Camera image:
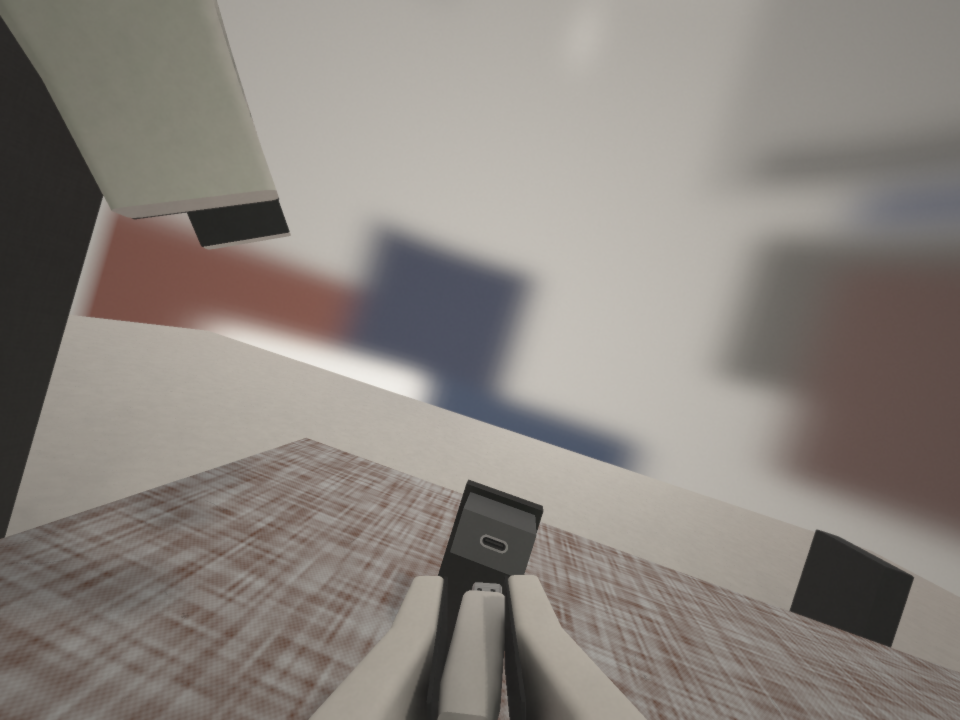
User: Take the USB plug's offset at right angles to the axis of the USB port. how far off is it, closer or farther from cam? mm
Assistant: closer, 1 mm
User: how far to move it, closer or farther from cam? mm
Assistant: farther, 1 mm
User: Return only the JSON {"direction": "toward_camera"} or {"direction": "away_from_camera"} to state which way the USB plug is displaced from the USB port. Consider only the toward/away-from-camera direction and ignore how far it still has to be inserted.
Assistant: {"direction": "toward_camera"}
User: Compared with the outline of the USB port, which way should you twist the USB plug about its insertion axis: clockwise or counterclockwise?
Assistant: Twist it clockwise.
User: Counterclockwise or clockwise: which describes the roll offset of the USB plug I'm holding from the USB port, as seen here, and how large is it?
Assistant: Counterclockwise, 17°.
